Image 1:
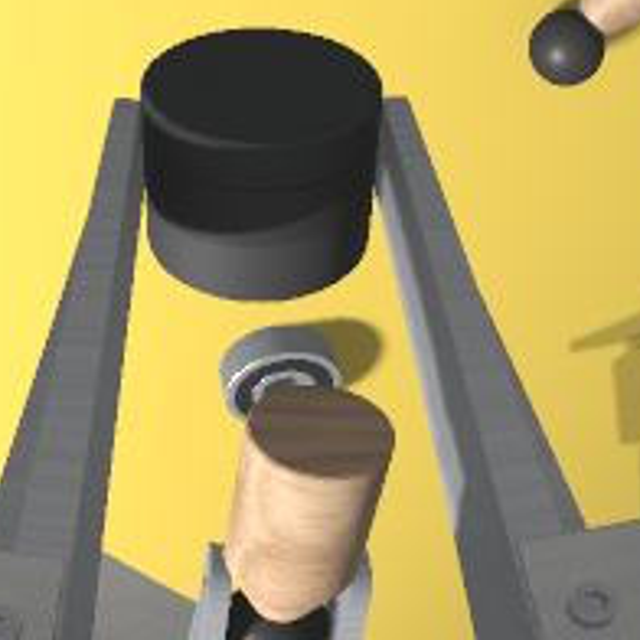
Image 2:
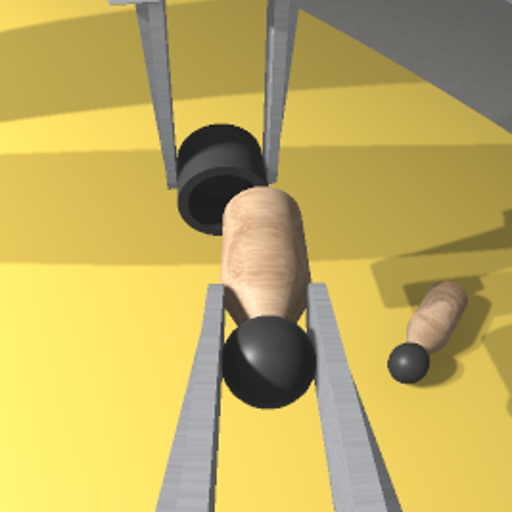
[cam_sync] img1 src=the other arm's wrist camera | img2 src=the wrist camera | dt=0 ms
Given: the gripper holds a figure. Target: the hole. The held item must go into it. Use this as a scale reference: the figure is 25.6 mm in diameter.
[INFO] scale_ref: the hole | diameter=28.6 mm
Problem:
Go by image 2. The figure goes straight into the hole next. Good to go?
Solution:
No. Swing the figure's back end 5° to the right and 10° away from the viewer, pivoting on its leading end. Move the figure 12.7 mm to the left and 18.1 mm away from the viewer. Then guide it straight in.
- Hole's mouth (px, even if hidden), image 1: x=258, y=228
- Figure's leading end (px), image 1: x=321, y=428
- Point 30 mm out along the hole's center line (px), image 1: x=254, y=350
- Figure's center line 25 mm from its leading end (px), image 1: x=300, y=522
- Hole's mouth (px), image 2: x=224, y=203
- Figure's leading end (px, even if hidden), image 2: x=262, y=219
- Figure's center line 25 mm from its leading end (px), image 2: x=264, y=268
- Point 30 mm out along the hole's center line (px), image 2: x=230, y=260
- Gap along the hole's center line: 30.2 mm
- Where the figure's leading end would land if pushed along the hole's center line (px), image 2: x=252, y=162
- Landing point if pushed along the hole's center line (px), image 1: x=333, y=305
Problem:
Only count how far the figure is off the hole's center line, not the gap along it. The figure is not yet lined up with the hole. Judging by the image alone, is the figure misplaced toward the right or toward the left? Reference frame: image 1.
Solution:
Toward the right
